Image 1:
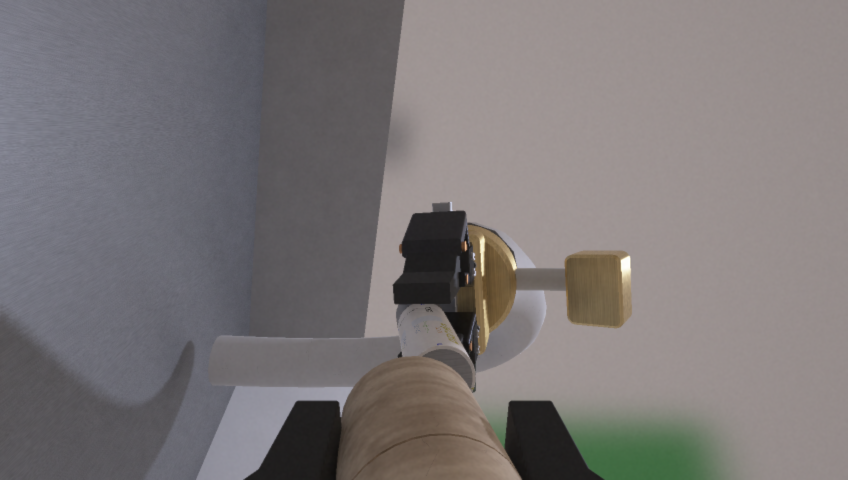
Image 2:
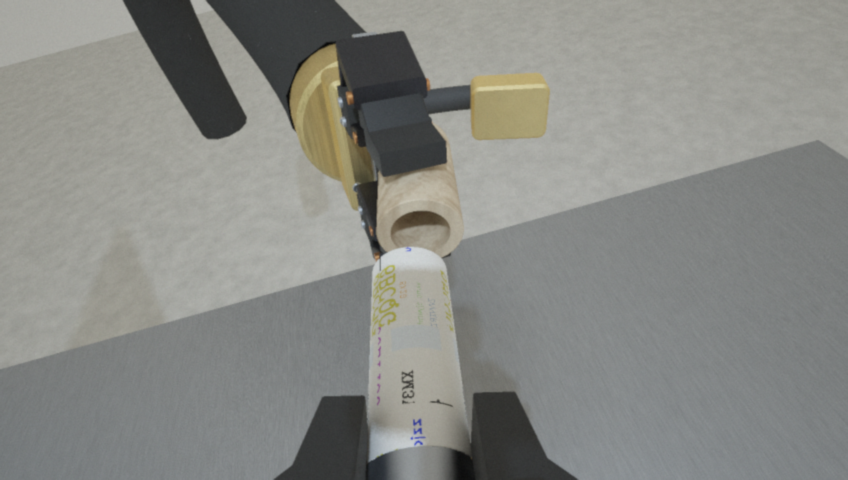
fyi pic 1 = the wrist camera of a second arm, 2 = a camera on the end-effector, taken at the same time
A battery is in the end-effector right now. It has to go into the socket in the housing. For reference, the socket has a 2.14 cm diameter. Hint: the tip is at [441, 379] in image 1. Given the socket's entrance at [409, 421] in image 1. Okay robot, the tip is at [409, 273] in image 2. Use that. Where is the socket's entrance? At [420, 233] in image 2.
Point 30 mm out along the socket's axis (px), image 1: [398, 369]
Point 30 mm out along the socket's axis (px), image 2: [425, 301]
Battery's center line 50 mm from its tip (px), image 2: [419, 455]
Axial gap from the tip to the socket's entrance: 29.6 mm
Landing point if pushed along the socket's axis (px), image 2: [407, 206]
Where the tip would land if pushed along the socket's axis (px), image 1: [465, 432]
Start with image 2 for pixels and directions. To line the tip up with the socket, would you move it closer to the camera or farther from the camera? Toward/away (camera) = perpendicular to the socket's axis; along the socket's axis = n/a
Farther
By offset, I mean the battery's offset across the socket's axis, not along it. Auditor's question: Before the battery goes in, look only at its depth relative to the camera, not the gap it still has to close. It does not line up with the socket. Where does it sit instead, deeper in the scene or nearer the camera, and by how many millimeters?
Nearer the camera, 12.9 mm
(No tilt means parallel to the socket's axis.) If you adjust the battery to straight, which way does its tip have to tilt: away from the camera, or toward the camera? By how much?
Toward the camera, 2.1 degrees
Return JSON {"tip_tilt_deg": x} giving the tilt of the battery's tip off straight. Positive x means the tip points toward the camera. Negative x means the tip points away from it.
{"tip_tilt_deg": -2.1}
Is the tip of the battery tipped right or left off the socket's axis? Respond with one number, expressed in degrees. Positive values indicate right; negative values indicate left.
-0.6
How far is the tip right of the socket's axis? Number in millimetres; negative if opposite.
-4.1
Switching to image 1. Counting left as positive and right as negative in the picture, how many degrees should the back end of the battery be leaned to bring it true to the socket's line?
2.2°
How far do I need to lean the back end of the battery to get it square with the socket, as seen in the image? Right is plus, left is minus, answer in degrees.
-2.2°
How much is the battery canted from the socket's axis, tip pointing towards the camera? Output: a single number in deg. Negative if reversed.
0.0
